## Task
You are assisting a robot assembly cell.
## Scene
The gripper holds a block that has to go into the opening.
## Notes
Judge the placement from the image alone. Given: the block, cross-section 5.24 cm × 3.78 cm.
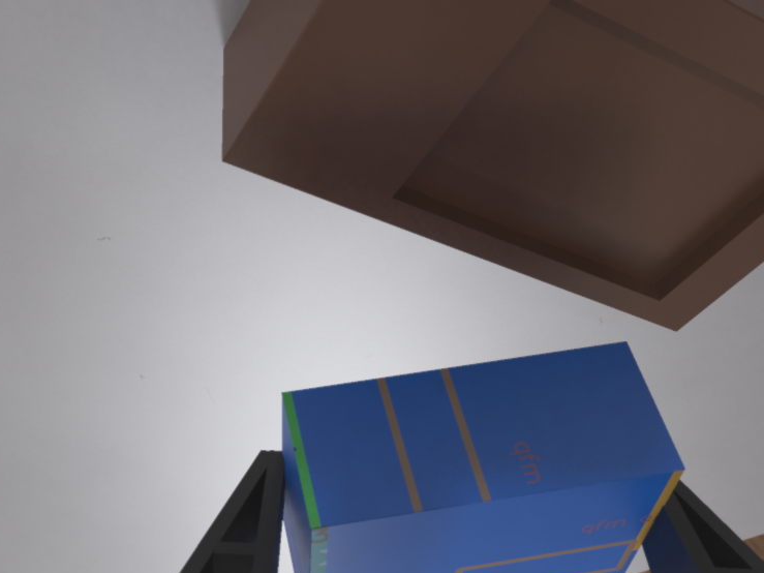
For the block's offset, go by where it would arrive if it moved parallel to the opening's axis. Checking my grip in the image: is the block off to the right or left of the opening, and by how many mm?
Left, 33.8 mm

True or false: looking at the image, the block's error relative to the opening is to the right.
False

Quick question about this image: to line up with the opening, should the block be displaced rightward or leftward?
It should be displaced rightward.

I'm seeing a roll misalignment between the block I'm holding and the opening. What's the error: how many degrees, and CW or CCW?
28° CCW

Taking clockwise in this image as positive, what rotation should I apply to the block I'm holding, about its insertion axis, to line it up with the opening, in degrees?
+28°

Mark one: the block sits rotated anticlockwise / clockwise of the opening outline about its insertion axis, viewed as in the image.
anticlockwise

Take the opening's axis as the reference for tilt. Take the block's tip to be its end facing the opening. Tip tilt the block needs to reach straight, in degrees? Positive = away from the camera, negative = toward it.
+4°

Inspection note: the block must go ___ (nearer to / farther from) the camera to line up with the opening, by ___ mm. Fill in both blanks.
Nearer to, 26.9 mm

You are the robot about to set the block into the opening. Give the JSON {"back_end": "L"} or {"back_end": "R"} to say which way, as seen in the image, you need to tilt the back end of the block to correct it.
{"back_end": "L"}
